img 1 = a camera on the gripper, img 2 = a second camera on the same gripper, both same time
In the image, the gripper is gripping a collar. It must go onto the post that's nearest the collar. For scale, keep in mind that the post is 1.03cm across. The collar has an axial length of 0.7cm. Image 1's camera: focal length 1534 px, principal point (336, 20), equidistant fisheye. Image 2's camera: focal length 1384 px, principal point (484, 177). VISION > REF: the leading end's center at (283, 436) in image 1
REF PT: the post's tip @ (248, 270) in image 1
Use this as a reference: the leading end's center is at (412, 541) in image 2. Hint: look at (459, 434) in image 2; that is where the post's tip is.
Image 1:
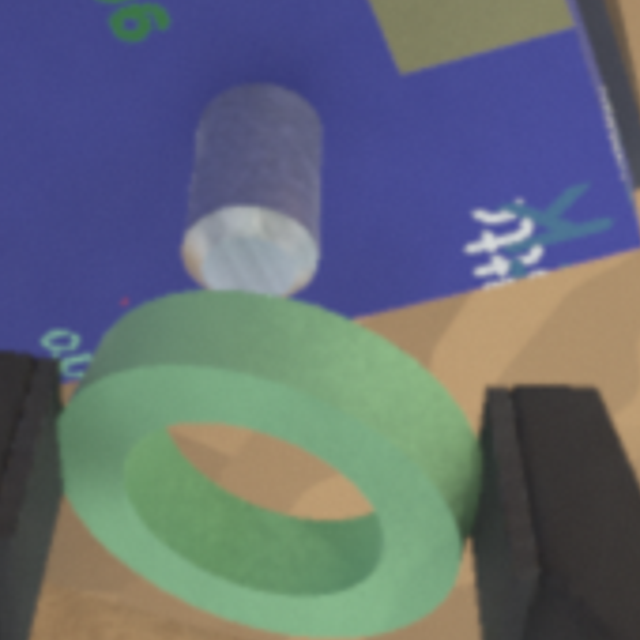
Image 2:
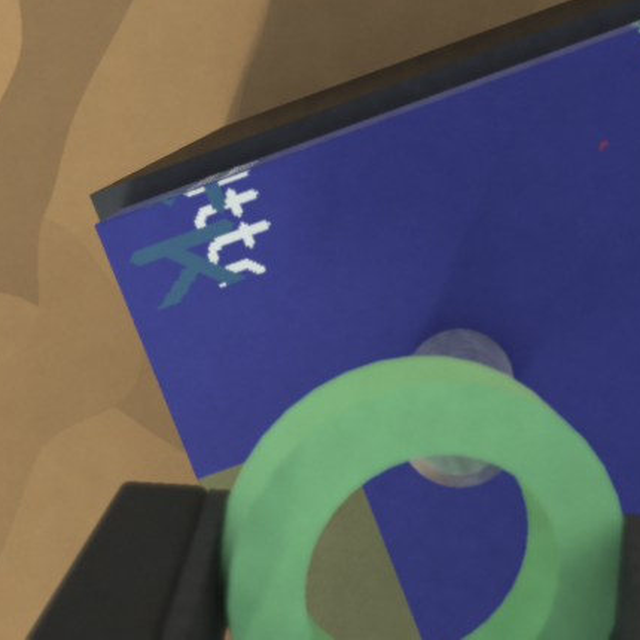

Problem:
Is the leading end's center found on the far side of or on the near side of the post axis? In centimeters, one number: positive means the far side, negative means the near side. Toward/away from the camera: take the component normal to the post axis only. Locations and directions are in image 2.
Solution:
+0.2
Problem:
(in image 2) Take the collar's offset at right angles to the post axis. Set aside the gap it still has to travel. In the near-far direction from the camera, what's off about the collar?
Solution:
It's too far from the camera.
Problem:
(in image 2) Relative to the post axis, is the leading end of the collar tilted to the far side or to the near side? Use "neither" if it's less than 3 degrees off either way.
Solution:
neither
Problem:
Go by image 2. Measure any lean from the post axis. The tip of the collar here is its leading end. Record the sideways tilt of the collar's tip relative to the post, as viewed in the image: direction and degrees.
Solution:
Left, 15°
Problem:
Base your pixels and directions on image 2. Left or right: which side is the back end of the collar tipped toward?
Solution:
Right
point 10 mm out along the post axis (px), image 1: (240, 370)
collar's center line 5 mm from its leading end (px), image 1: (260, 493)
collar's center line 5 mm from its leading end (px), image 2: (428, 570)
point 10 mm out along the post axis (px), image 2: (459, 474)
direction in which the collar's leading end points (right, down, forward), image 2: [-0.28, -0.14, 0.95]
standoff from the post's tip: 1.8 cm
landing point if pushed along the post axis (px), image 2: (419, 460)
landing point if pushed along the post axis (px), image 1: (293, 250)
